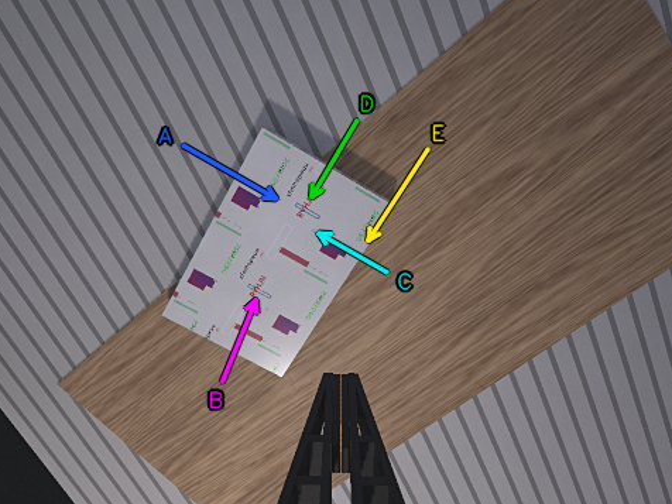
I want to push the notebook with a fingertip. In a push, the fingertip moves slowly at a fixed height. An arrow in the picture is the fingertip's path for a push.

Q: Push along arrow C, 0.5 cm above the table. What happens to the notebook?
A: It slides, and turns counterclockwise by about 20° (seen from above).
